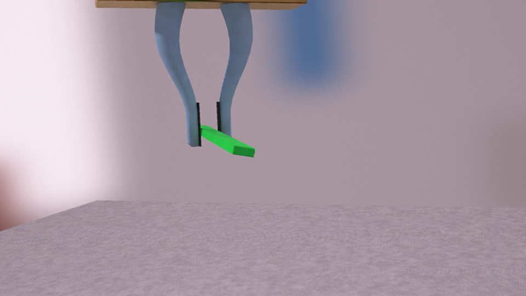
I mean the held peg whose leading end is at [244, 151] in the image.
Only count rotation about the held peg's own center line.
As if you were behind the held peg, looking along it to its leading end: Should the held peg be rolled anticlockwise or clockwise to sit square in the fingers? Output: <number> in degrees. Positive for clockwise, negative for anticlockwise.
12.5
